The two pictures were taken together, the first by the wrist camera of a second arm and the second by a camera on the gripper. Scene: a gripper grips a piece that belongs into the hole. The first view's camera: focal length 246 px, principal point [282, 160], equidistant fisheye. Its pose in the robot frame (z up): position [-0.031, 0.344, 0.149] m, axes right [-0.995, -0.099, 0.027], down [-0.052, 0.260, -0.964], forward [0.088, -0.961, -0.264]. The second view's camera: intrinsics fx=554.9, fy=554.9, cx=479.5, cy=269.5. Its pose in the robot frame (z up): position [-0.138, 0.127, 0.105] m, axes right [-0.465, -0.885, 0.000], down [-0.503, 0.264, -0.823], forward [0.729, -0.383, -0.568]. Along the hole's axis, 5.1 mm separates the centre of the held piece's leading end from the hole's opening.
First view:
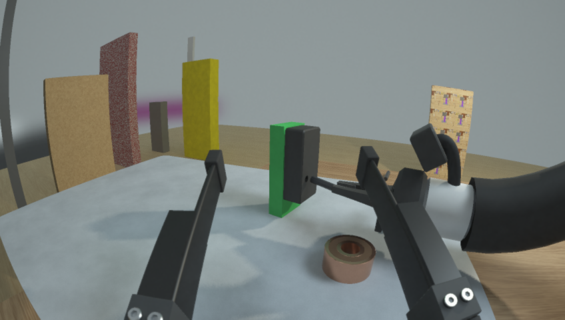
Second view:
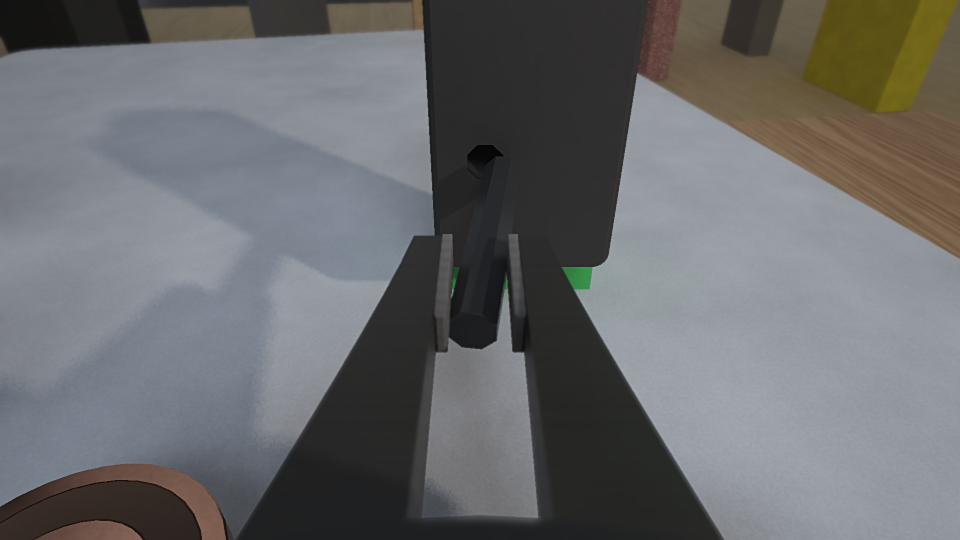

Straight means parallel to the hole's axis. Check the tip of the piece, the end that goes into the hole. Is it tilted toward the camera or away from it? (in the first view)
Away from it
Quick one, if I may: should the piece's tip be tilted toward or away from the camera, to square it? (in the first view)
Toward
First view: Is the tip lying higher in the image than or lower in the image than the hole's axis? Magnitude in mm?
Higher, 1.3 mm
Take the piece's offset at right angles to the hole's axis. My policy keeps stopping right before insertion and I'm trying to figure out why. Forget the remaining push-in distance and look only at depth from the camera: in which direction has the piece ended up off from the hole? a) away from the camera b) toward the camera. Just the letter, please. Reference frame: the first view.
a
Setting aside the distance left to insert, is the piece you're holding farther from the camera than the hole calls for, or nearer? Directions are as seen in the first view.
Farther
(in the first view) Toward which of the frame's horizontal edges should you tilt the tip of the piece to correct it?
Toward the bottom edge
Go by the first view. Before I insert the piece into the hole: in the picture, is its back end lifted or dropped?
Dropped
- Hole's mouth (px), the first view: [306, 178]
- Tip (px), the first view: [311, 179]
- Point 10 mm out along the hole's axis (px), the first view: [314, 180]
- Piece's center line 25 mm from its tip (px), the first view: [329, 186]
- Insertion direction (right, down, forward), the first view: [-0.83, -0.17, 0.52]
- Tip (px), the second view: [503, 172]
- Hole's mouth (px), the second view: [485, 162]
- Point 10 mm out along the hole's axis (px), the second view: [485, 181]
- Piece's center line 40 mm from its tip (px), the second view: [478, 296]
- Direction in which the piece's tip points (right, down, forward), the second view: [0.13, -0.64, 0.75]
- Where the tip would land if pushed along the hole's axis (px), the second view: [502, 163]
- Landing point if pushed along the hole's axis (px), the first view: [308, 178]
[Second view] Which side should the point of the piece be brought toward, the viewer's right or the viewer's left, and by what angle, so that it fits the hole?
The viewer's left, 8°
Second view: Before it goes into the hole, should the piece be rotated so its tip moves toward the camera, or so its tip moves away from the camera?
It should be rotated so its tip moves away from the camera.
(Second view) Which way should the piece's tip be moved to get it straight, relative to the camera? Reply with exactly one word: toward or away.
away
